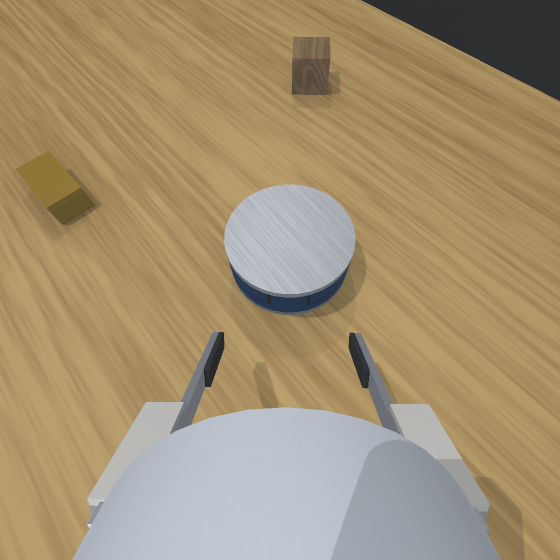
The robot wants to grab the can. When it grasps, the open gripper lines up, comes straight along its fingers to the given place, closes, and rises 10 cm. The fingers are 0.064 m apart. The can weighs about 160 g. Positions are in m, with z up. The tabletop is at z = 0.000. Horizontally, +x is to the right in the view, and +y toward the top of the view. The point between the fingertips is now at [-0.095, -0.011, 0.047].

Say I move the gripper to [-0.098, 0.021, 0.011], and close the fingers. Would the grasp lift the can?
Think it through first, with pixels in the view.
Open fingertips: [232, 307] and [329, 307]
Their height above the table: 0.011 m
Way in: clear.
The fingers overlap it by 0.006 m from their tips.
They only catch its edge, so the first finger pushes it aside.
Answer: No

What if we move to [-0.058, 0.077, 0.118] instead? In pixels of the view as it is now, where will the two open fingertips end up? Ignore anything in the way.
[295, 98] and [441, 96]

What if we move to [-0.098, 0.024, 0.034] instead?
[227, 288] and [333, 288]

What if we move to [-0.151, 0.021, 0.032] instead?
[141, 295] and [246, 295]

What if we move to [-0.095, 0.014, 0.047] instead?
[227, 293] and [344, 294]

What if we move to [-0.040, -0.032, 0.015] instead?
[327, 390] and [439, 391]

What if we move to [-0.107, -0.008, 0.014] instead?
[214, 348] and [318, 349]

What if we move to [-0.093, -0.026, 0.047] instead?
[227, 367] and [356, 368]
